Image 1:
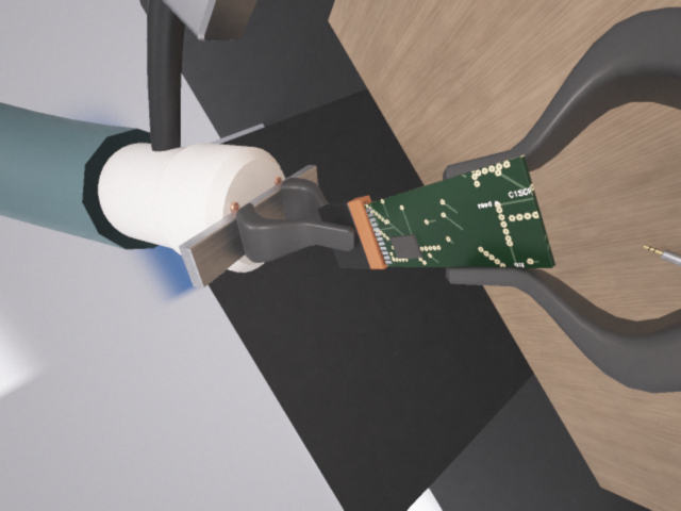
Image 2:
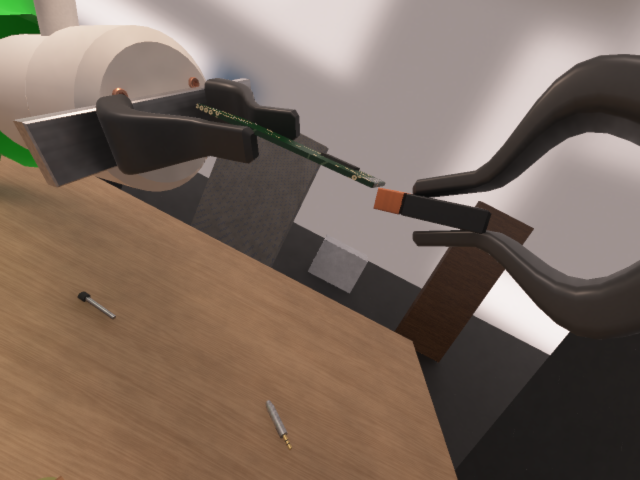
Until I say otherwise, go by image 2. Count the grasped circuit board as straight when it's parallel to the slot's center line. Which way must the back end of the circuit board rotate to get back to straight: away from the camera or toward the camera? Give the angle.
Away from the camera, 6.8°
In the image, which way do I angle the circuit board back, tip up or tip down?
Tip up
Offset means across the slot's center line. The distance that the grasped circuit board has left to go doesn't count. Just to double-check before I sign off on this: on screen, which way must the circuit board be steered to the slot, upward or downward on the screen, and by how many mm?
Downward, 4 mm
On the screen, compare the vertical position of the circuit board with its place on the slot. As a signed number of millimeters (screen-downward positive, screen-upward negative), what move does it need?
+4 mm
